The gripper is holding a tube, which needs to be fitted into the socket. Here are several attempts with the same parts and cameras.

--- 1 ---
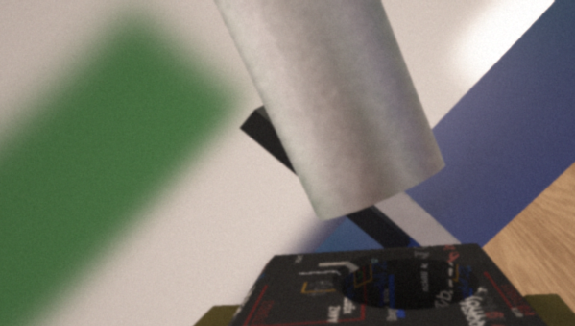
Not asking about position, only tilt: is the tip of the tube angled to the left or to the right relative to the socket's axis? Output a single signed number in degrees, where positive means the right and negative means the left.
+21

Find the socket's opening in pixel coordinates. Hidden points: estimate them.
(409, 274)

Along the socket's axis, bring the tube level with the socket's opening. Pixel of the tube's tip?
(385, 270)

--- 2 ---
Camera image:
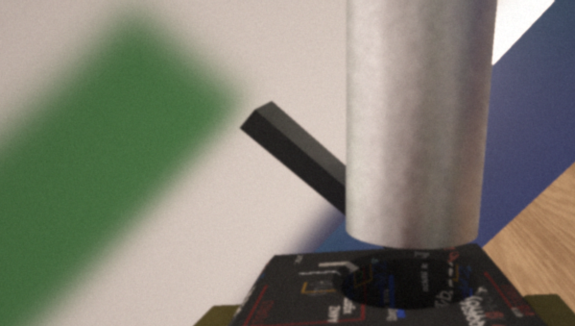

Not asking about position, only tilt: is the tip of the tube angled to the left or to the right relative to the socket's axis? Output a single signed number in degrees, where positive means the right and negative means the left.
-4

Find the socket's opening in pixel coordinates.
(409, 274)

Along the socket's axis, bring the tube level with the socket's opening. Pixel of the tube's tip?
(412, 267)
